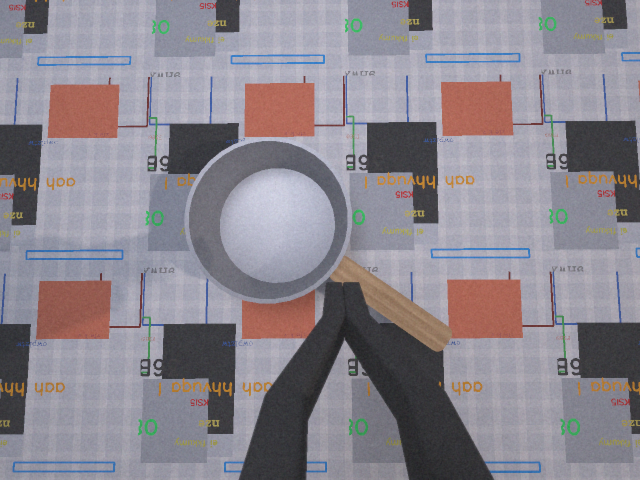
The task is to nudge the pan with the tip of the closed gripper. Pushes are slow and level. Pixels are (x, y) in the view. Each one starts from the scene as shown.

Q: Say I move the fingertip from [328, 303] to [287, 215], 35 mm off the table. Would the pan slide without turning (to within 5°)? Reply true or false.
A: false

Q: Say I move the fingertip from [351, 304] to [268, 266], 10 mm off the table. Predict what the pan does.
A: It slides, and turns clockwise by about 30° (seen from above).

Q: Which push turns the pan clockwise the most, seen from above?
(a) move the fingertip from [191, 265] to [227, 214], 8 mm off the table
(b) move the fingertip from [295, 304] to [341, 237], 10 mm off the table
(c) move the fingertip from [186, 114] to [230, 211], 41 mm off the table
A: (a)
